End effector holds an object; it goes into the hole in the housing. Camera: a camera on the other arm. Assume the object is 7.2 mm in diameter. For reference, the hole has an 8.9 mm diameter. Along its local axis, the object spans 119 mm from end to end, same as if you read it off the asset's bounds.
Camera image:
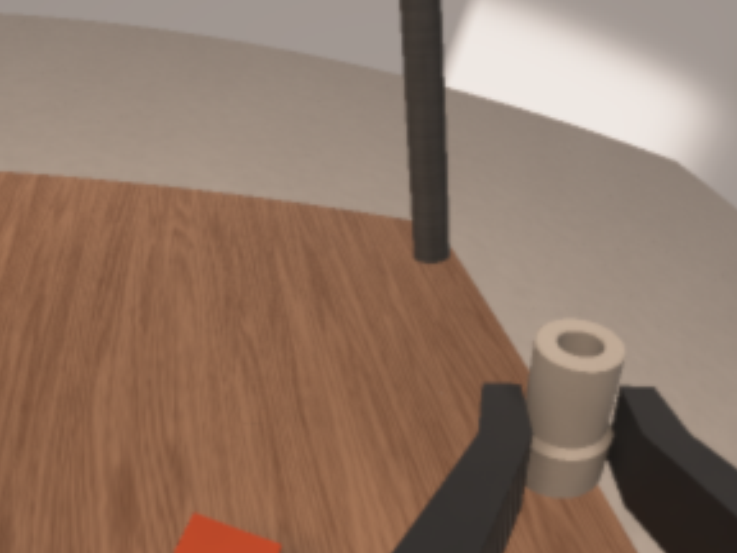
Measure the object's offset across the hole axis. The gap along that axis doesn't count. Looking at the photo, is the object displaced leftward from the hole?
Yes
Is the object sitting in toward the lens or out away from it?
out
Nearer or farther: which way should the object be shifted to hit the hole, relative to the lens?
Nearer
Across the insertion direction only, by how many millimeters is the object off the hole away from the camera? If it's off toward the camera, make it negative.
+14.5 mm
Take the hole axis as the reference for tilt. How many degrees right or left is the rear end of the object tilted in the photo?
4° left.
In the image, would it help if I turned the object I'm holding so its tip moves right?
No
